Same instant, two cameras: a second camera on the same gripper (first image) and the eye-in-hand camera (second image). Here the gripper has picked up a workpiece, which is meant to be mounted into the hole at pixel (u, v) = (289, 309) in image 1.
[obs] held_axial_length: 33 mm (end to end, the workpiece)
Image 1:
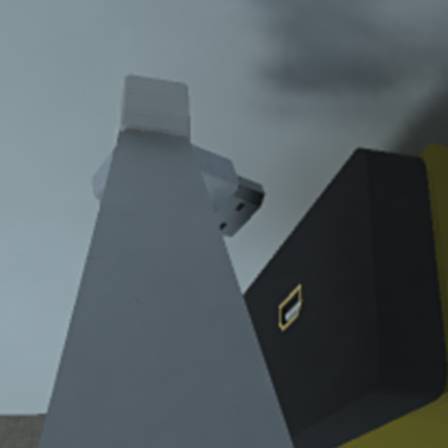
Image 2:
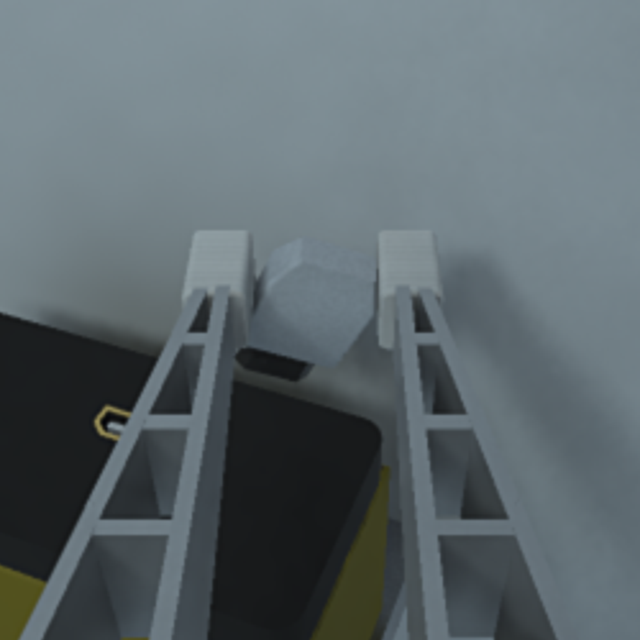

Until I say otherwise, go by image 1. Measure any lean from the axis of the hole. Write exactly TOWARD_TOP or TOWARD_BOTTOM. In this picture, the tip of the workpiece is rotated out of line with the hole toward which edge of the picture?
TOWARD_BOTTOM
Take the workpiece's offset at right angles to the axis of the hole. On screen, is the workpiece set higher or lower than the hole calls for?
higher
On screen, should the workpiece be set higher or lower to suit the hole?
lower
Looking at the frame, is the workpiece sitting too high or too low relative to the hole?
Too high
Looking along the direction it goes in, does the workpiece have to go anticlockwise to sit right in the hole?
No
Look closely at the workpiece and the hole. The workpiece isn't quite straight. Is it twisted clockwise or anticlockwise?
anticlockwise
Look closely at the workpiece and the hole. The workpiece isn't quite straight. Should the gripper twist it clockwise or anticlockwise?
clockwise
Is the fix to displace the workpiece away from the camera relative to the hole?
Yes
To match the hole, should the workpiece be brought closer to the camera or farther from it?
Farther
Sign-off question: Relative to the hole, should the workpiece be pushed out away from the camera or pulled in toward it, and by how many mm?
Out away from the camera, 19.9 mm
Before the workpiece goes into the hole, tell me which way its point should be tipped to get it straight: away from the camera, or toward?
Toward
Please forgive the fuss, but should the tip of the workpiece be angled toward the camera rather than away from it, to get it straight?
Yes
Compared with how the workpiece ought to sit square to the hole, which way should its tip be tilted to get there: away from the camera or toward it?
Toward it
